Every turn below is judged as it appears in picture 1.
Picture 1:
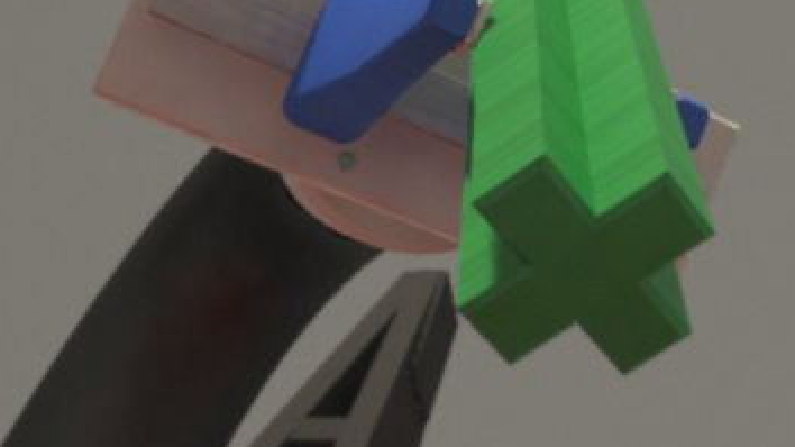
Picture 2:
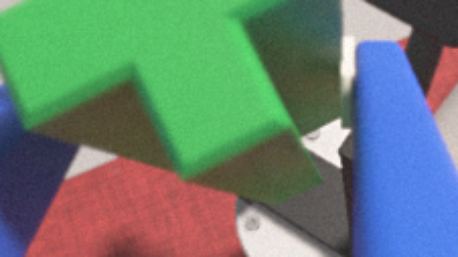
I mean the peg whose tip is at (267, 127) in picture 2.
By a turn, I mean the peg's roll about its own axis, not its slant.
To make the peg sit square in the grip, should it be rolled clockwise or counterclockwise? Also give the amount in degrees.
28° counterclockwise
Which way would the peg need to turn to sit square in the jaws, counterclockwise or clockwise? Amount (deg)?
28° counterclockwise
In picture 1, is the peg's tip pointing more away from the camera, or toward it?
toward
